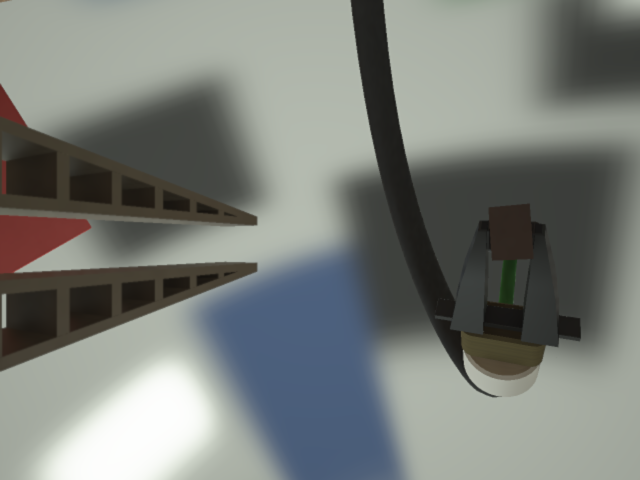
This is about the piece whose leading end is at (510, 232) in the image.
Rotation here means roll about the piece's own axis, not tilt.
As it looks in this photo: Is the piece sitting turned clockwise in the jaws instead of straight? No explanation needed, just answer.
No
